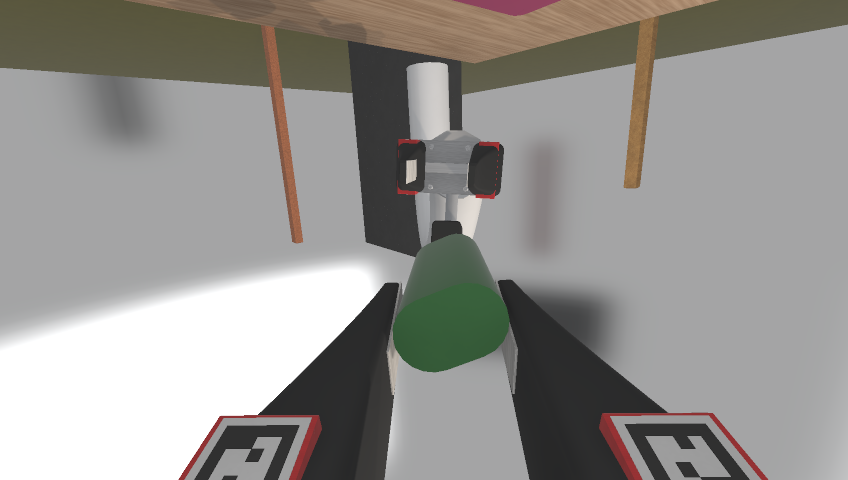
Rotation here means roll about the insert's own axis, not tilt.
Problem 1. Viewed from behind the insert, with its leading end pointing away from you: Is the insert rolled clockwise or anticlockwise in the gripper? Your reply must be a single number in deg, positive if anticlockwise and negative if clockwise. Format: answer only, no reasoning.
21
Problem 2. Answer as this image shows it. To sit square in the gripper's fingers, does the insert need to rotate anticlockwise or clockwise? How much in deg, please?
21° clockwise
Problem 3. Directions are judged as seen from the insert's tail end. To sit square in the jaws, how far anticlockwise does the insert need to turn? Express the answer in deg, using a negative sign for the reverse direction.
-21
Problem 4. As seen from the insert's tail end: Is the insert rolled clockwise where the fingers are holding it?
no
